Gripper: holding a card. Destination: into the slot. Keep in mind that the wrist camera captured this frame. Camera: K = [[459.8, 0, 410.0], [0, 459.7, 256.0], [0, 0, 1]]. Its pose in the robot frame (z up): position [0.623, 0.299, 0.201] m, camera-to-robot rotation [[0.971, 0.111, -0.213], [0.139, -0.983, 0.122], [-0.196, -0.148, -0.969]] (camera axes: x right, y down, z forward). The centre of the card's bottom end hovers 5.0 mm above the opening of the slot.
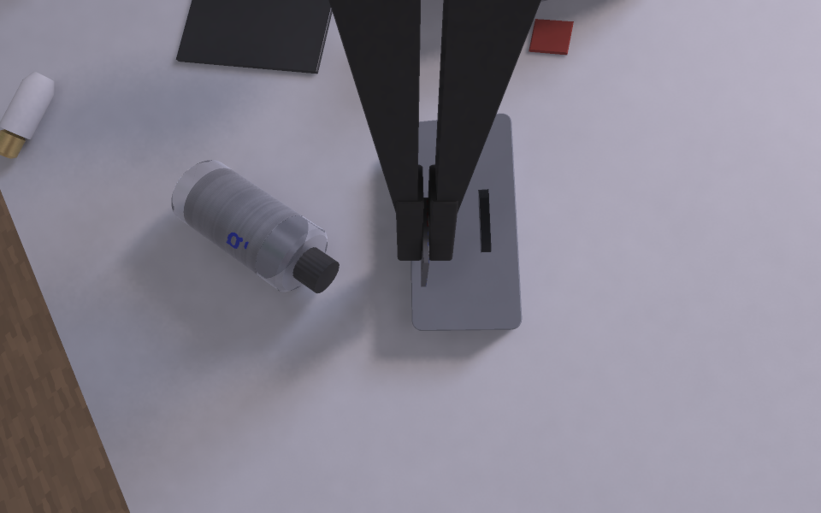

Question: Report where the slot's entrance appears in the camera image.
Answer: (484, 220)

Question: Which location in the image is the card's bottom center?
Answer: (423, 258)

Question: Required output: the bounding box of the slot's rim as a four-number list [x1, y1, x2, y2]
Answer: [478, 189, 491, 252]

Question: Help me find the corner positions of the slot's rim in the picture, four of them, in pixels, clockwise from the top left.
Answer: (478, 189), (488, 189), (491, 251), (480, 252)

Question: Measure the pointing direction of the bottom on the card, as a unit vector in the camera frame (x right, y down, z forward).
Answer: [0.00, 0.31, 0.95]

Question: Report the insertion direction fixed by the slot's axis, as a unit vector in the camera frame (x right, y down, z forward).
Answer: [0.20, 0.15, 0.97]

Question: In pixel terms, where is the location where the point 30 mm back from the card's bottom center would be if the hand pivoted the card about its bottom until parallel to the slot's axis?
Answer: (408, 245)

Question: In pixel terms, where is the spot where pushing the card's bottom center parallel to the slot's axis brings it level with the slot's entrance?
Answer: (425, 259)

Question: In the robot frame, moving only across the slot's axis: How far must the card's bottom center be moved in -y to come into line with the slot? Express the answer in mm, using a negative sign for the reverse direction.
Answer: -18.9

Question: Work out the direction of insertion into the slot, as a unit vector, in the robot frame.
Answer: [0.00, 0.00, -1.00]

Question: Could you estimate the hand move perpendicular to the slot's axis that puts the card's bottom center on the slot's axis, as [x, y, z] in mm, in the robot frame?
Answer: [22.2, 18.9, 0.0]

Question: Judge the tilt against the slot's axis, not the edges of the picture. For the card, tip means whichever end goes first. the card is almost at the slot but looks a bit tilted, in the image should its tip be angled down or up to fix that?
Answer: its tip should be angled up.

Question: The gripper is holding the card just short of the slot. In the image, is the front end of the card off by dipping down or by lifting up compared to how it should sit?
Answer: down

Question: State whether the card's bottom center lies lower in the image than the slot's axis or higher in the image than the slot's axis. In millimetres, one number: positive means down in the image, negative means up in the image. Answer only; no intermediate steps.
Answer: 15.6

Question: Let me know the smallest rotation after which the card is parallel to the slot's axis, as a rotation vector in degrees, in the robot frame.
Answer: [11, -10, 0]

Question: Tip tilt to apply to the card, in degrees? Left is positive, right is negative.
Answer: -11°
